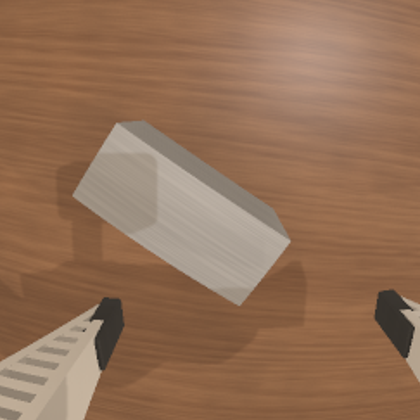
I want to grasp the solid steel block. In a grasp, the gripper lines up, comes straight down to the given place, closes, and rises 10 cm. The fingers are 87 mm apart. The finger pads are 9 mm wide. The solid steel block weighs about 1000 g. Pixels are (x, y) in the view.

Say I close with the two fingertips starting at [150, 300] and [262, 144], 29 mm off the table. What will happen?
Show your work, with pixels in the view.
Way in: clear.
The fingers overlap it by 20 mm from their tips.
Width at the pads: 33 mm
Once gripped, the pads press on it head-on.
Weight: about 1000 g
Center of mass: [185, 204], 11 mm horizontally from the middle of where it's gripped
The pads can hold that.
Answer: It's held firmly, and lifts cleanly.
